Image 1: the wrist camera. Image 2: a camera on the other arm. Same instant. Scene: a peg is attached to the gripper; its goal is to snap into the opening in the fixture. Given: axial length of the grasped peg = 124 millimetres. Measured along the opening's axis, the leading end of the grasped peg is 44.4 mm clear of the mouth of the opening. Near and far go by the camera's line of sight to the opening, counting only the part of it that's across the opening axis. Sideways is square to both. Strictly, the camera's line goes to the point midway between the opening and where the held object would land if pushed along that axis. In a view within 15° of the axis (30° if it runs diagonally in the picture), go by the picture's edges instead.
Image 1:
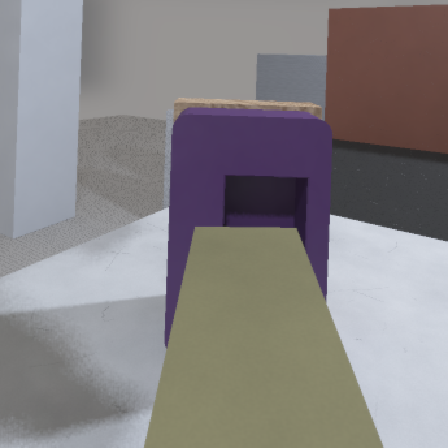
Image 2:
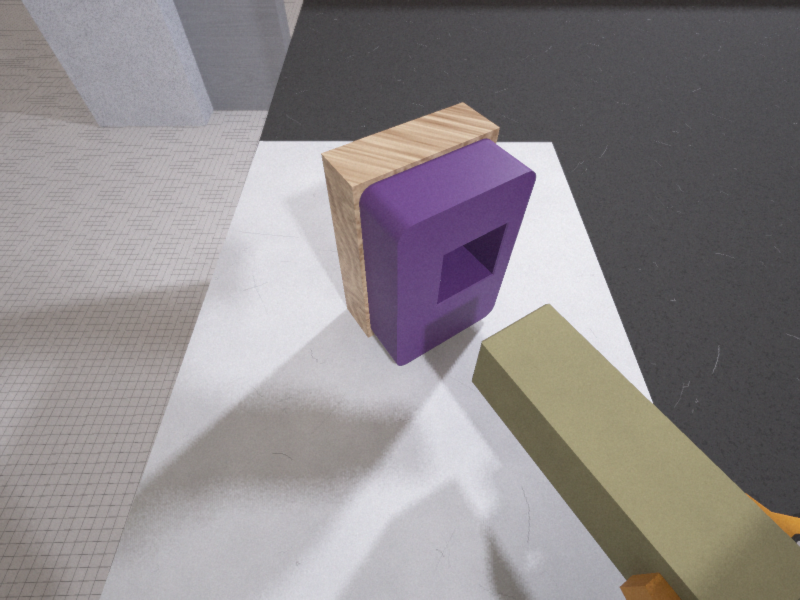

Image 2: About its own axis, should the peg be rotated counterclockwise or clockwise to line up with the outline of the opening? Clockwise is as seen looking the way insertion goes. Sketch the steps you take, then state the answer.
Across its tip, its midline runs from (476, 360) to (535, 325)
Matched to the opening, that would run from (476, 359) to (535, 326)
So it's rolled about 2° counterclockwise
Final answer: clockwise
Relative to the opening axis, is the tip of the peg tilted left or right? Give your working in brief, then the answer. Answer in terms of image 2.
Tip at (506, 342)
50 mm back along its center line: (583, 428)
If it were straight, that would be at (585, 426)
The difference has a component of 3.3 px left
At about 2.34 px/mm, that's 3.3 / 2.34 = 1.4 mm
Its rear end leans asin(1.4 / 50) = 2° that way, so its tip points right
Final answer: right
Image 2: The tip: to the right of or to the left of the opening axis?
left
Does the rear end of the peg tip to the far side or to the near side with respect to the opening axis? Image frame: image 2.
near side
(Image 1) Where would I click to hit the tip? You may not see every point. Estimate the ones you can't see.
(245, 276)
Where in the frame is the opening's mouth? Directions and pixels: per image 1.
(265, 218)
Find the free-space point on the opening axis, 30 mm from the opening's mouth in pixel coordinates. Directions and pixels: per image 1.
(273, 245)
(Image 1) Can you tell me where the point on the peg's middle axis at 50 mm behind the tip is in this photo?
(251, 367)
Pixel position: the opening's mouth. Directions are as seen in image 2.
(471, 266)
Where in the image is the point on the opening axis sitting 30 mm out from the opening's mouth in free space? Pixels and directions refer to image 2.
(509, 303)
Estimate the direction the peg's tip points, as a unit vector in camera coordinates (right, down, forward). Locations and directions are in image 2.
[-0.52, -0.68, 0.51]
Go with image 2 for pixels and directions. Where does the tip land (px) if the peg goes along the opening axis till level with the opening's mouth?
(451, 283)
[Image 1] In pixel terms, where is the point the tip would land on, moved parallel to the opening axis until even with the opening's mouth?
(239, 231)
